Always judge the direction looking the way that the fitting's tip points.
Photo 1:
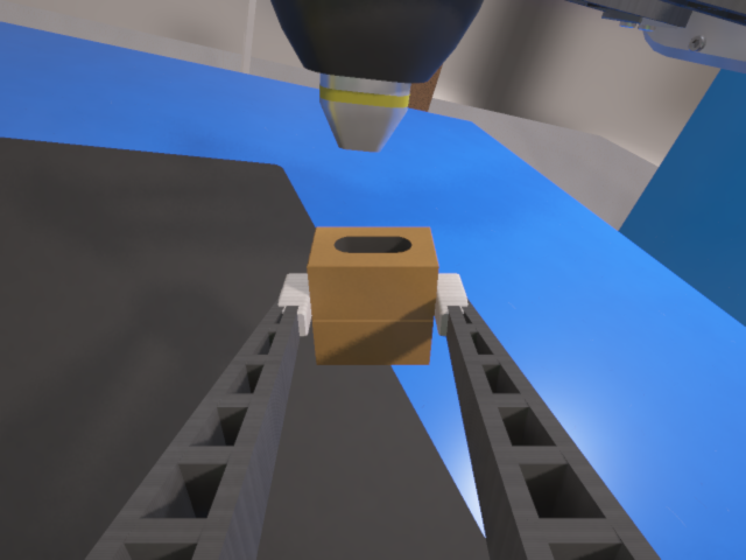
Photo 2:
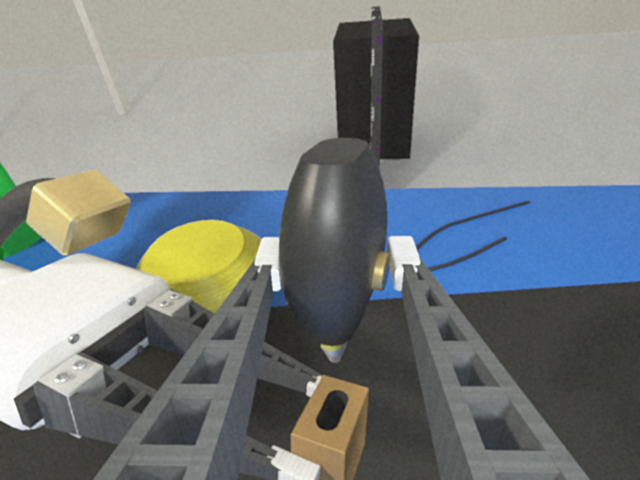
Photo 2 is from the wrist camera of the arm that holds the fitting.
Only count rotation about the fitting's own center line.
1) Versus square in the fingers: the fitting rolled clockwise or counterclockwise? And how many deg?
clockwise, 19 deg
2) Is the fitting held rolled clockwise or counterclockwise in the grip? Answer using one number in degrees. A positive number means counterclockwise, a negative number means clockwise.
-19
